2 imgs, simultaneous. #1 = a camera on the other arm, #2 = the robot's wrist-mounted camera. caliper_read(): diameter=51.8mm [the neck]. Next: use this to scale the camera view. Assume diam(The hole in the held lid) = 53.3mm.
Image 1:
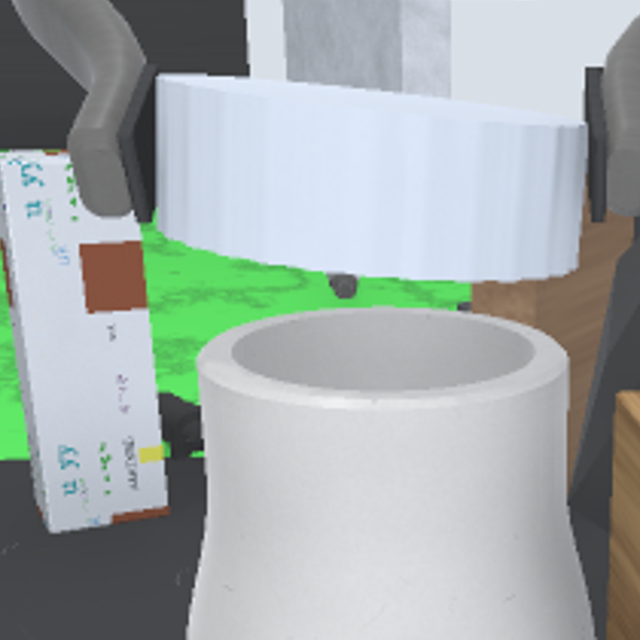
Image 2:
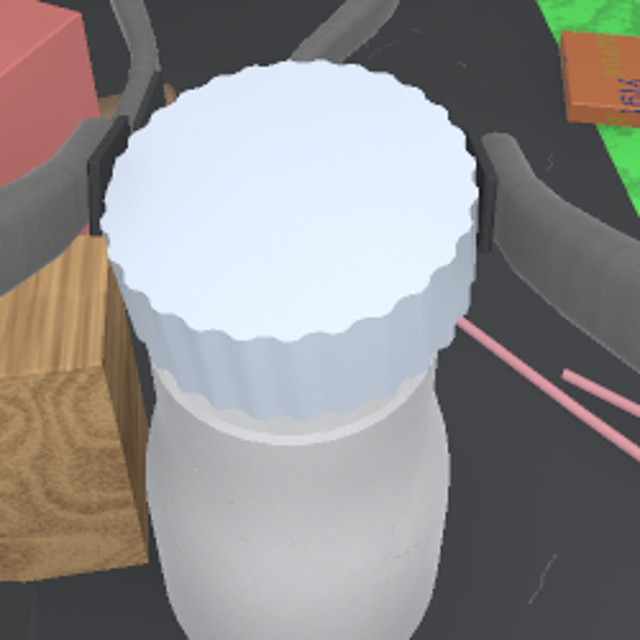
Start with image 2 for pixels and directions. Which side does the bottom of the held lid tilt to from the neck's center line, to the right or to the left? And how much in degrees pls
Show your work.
Bottom at (299, 258)
10 mm back along its center line: (293, 217)
If it were straight, that would be at (298, 214)
The difference has a component of 5.1 px to the left
At about 6.31 px/mm, that's 5.1 / 6.31 = 0.8 mm
Its rear end leans asin(0.8 / 10) = 5° that way, so its bottom points to the right
Final answer: Right, 5°
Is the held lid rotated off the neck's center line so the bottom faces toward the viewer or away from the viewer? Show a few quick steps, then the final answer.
Bottom at (299, 258)
10 mm back along its center line: (293, 217)
If it were straight, that would be at (298, 214)
The difference has a component of 2.4 px toward the viewer
At about 4.57 px/mm, that's 2.4 / 4.57 = 0.5 mm
Its rear end leans asin(0.5 / 10) = 3° that way, so its bottom points away from the viewer
Final answer: Away
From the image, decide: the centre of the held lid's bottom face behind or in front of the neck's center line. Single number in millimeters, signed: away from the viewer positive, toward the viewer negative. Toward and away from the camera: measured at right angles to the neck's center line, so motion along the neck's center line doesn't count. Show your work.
Image 2: bottom at (299, 258), neck at (293, 304)
Image 1: bottom at (373, 243), neck at (386, 348)
Let g be the gap along the axis, d the offset away from image 2's camera, and s the offset to the right in image 2
s ≈ 1.3 mm
In image 2 it looks 7.3 mm out along the axis: 0.63 g + 0.78 d - 0.01 s = 7.3
In image 1 it looks 14.3 mm out along the axis: 0.97 g - 0.26 d = 14.3
Solving: g = 14.2 mm, d = -2.1 mm
Final answer: -2.1
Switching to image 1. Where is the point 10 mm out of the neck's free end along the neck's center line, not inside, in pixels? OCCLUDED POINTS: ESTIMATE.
(383, 277)
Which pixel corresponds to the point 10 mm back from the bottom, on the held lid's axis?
(376, 169)
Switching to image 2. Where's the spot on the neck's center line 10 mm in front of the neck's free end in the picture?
(291, 265)
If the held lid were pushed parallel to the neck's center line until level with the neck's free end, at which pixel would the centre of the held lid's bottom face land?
(300, 314)
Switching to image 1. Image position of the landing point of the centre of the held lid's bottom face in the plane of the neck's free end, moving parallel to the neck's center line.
(376, 344)
